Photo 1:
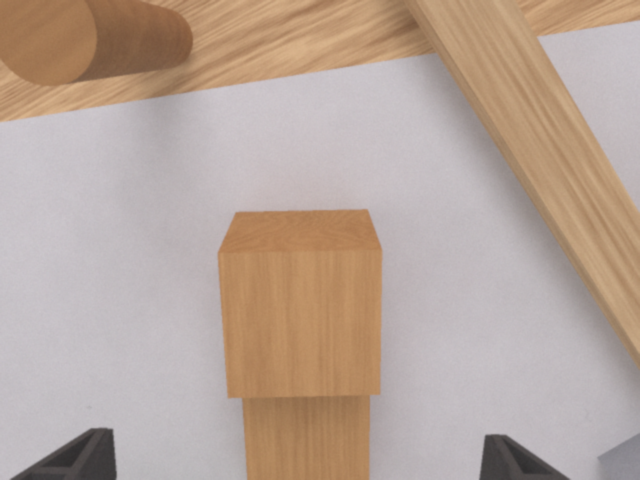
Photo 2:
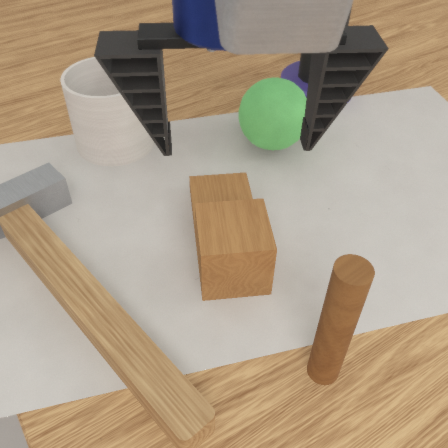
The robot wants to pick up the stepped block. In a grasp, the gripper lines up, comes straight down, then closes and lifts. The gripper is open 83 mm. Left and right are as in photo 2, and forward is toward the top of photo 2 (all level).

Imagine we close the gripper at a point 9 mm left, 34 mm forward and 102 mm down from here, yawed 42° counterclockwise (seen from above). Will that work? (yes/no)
no
